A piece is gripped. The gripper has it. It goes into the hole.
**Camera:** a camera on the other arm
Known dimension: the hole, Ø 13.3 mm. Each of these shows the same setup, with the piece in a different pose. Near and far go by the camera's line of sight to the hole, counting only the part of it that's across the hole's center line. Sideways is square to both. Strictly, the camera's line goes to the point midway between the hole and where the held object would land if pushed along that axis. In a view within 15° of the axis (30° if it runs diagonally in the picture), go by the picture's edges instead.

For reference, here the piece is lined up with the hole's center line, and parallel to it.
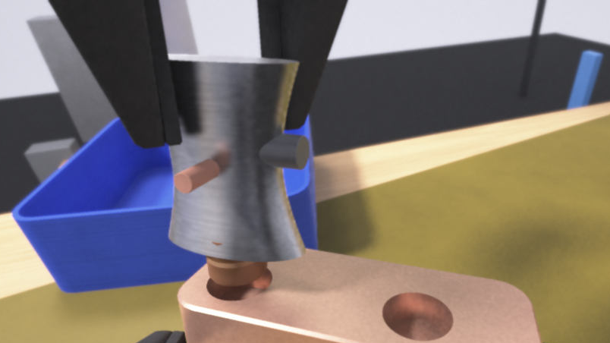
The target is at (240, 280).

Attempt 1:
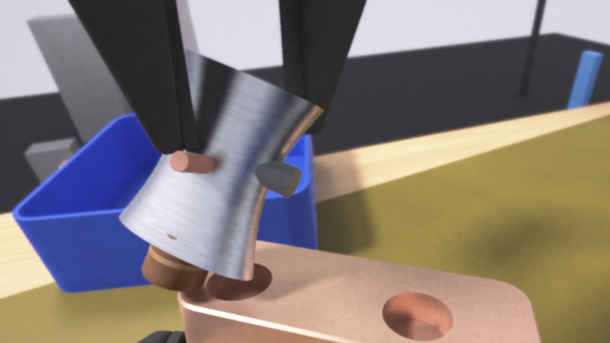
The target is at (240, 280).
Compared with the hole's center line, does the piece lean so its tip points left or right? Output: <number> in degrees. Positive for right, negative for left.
-27.6
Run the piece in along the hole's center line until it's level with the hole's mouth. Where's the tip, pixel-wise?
(176, 291)

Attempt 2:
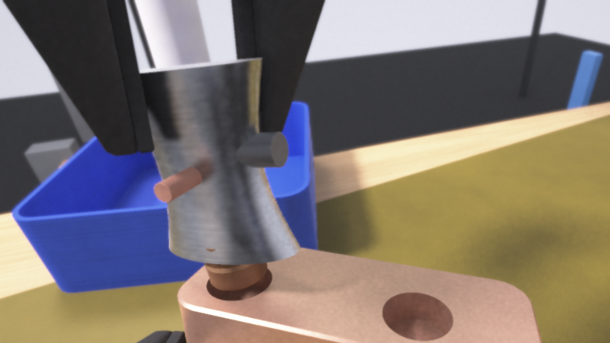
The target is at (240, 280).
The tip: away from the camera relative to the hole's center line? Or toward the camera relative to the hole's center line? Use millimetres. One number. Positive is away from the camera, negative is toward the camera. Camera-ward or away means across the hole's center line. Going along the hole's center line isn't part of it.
0
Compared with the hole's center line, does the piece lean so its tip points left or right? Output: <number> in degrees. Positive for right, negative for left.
7.2
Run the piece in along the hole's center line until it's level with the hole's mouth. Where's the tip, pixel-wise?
(240, 280)

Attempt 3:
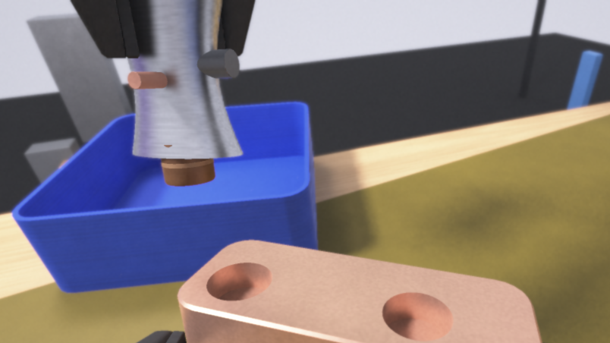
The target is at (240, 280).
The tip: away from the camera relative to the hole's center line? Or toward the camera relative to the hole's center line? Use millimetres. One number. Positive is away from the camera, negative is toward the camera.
26
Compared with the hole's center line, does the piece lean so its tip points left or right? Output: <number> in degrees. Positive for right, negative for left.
0.1
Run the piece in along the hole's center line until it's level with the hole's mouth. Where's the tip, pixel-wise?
(199, 228)

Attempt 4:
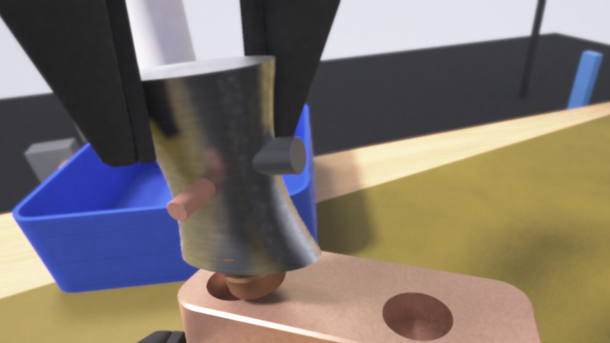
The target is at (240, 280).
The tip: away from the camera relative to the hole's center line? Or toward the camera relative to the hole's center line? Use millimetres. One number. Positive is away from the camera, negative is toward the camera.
-4
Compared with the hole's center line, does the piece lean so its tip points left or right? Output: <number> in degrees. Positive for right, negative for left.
10.8
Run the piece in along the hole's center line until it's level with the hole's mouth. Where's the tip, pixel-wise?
(259, 288)

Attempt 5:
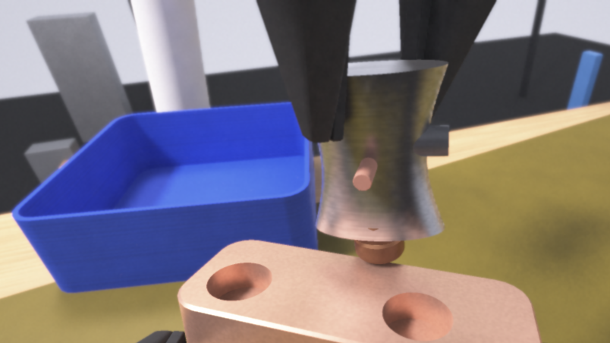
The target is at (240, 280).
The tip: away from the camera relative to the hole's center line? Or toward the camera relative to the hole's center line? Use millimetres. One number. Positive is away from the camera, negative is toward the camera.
7
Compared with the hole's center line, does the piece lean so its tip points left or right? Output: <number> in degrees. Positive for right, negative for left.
7.5
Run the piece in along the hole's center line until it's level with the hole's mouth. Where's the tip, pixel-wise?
(379, 254)

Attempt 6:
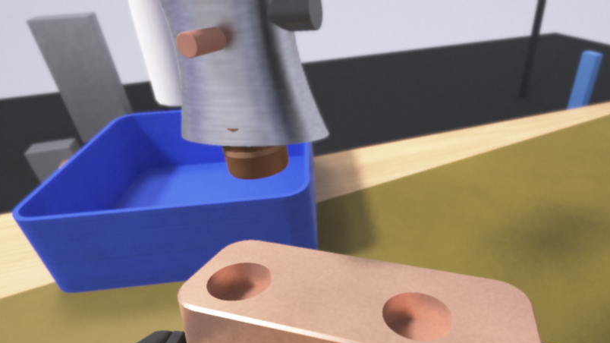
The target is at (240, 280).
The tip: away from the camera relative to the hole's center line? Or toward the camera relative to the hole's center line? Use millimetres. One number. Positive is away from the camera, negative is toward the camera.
2
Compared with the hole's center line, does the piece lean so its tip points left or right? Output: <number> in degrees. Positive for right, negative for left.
6.7
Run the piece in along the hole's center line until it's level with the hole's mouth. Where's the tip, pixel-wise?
(268, 270)

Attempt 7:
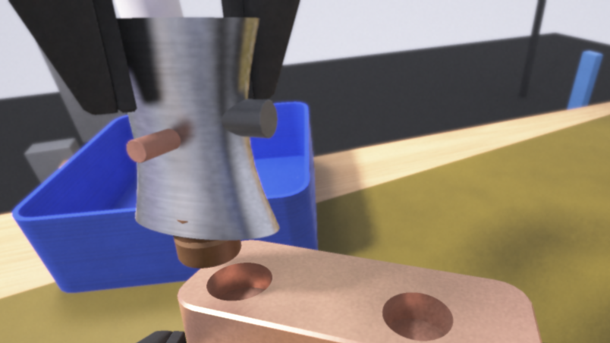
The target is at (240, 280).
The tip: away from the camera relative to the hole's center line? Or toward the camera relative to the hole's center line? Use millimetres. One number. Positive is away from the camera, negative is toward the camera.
-1
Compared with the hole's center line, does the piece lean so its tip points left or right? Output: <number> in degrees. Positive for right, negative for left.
1.2
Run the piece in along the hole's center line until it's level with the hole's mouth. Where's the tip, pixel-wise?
(216, 287)
